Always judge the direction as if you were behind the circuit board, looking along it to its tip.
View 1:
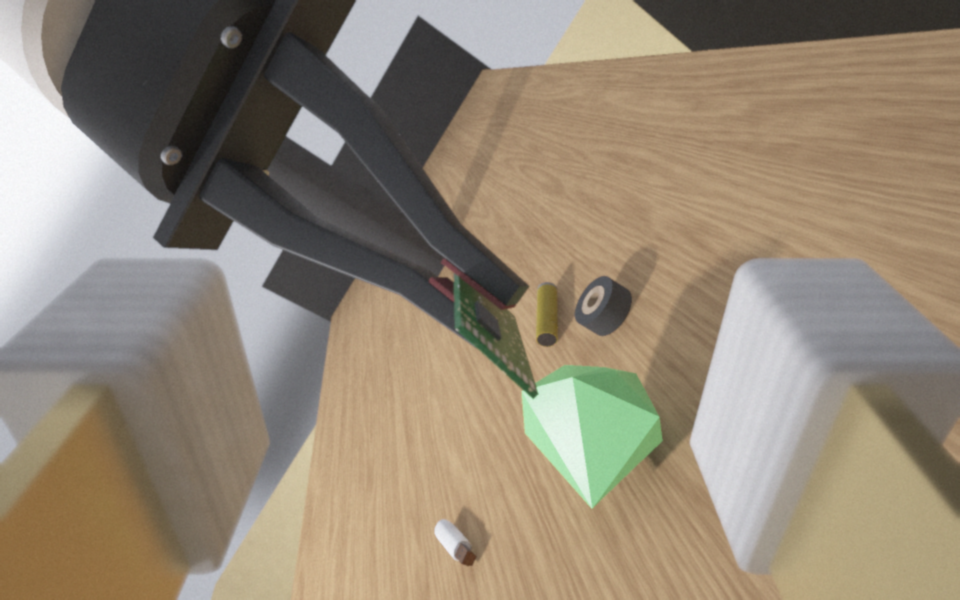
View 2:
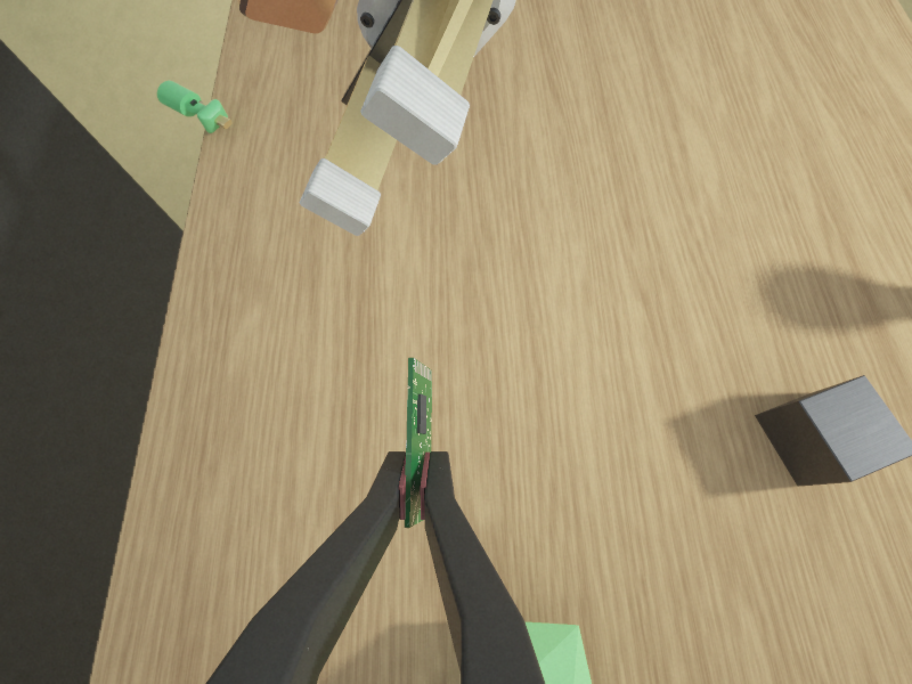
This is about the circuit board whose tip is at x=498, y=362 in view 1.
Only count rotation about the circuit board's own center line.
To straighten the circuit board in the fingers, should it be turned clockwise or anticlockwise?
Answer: Clockwise
